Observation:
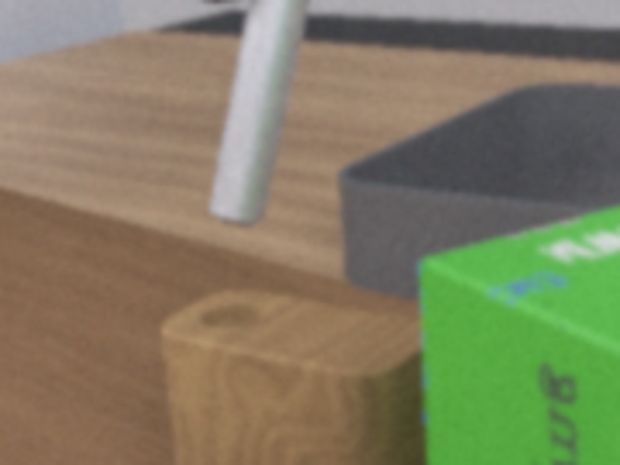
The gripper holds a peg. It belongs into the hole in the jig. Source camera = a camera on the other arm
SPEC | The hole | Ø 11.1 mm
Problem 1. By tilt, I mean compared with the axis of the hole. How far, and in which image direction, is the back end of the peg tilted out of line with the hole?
16.3° to the right
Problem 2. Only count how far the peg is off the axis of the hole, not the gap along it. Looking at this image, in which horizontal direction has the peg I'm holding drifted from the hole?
To the right.
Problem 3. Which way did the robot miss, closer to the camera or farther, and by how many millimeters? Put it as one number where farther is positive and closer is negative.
+19.6 mm
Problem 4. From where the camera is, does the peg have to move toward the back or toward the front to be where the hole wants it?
front
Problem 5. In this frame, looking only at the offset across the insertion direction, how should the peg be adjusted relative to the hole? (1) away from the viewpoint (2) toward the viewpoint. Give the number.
2
